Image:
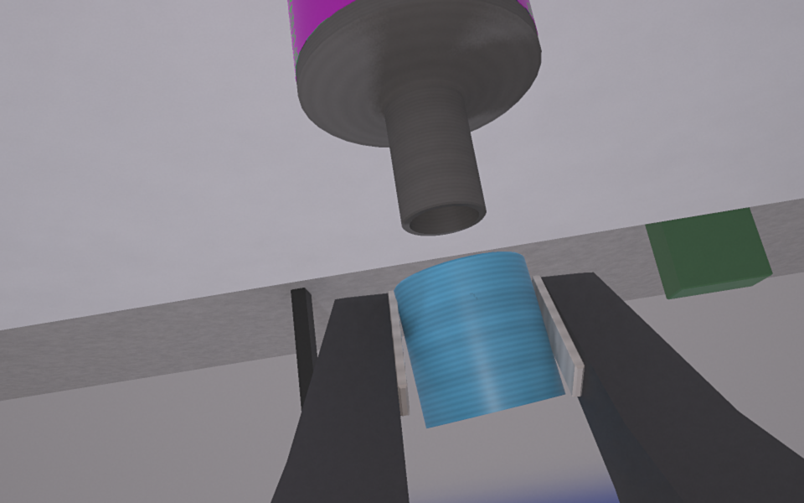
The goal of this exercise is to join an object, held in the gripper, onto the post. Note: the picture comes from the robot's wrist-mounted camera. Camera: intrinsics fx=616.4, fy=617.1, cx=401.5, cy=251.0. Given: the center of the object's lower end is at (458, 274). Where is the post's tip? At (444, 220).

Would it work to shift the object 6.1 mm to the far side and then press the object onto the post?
No. Tilt the object's tail end 5 deg left and 3 deg to the near side, pivoting on its leading end. Then make that move, and slide it straight on.
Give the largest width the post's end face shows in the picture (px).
86 px
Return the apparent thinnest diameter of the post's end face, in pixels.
31 px
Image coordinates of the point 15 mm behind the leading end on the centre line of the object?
(488, 387)
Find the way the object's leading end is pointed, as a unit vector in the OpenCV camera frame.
[-0.23, -0.93, 0.27]
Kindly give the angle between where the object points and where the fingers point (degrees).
44 deg
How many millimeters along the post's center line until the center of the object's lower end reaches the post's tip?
10.1 mm
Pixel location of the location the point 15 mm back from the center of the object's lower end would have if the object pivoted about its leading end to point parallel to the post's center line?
(479, 389)
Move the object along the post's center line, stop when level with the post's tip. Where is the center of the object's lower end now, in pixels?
(445, 204)
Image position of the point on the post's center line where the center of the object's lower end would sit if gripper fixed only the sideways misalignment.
(456, 286)
